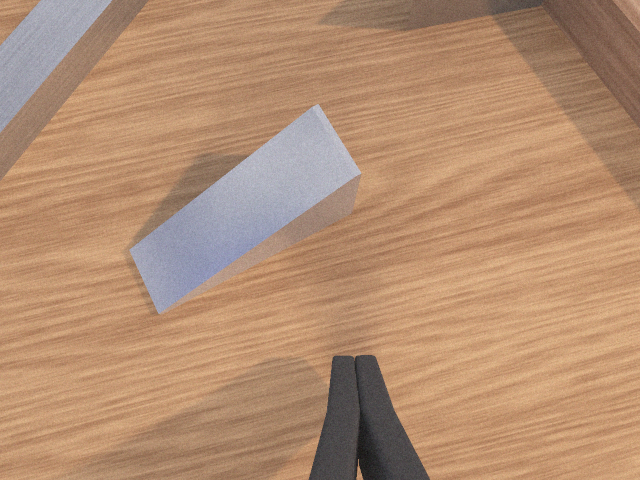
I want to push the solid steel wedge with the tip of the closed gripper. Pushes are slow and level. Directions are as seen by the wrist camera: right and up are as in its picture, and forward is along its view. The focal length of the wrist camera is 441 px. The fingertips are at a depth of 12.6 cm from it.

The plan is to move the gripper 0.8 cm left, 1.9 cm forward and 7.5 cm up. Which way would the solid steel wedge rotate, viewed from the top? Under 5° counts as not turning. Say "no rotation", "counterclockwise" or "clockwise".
counterclockwise

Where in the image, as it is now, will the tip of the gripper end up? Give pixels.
(323, 137)

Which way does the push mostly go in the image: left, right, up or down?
up

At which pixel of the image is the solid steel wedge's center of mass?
(265, 207)
